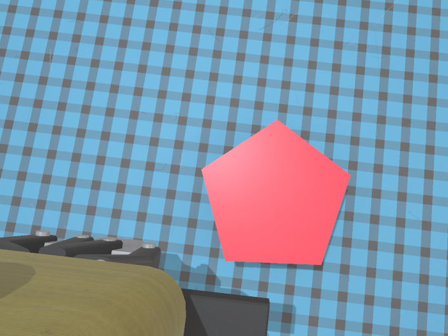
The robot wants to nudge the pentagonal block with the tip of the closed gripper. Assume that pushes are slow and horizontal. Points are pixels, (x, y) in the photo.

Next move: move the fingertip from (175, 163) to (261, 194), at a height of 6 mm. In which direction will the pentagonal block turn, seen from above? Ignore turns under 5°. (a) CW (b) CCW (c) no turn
c
